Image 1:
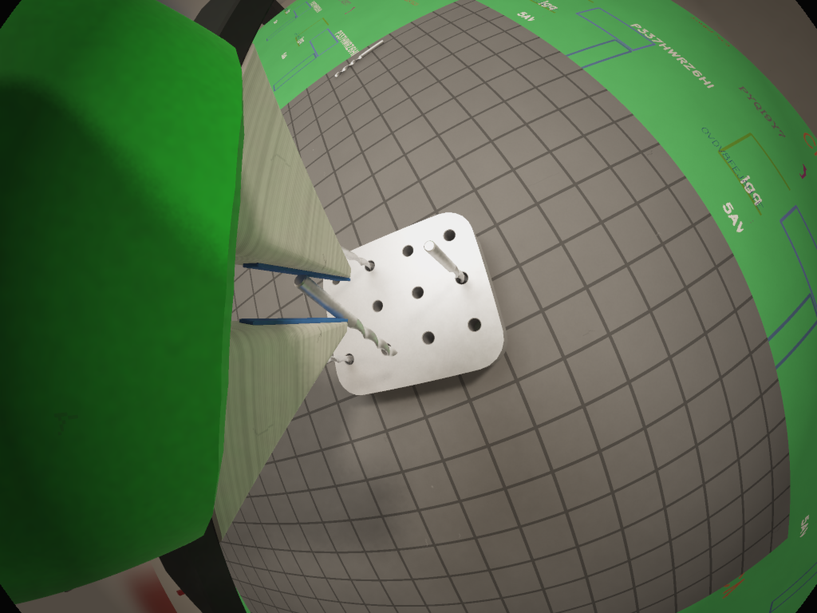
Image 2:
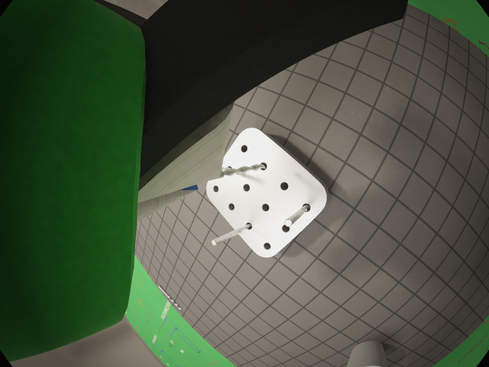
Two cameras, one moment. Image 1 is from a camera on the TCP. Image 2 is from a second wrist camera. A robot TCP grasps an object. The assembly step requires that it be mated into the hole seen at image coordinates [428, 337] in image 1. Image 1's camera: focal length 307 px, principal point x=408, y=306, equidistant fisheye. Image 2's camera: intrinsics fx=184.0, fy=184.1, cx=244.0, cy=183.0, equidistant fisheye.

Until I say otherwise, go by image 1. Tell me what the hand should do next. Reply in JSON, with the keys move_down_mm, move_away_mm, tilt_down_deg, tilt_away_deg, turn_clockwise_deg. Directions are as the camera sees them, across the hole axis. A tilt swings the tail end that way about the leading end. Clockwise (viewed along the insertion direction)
{"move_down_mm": -6.7, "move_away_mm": -5.1, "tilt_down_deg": 17, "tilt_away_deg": 0, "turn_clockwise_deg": 0}
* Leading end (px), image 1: x=393, y=354
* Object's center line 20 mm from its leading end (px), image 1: x=365, y=332
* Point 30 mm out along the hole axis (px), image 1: x=393, y=332
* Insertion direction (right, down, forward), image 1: [0.39, 0.15, 0.91]
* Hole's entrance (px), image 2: x=263, y=166
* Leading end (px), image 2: x=263, y=166
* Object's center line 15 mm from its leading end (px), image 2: x=242, y=170
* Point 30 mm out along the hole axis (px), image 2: x=237, y=163
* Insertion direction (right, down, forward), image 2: [0.50, -0.04, 0.86]
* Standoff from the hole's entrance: 18.6 mm
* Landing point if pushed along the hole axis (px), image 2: x=275, y=167
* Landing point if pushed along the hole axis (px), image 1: x=414, y=354

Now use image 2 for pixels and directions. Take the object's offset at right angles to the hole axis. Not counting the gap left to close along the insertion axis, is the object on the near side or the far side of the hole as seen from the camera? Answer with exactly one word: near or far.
near
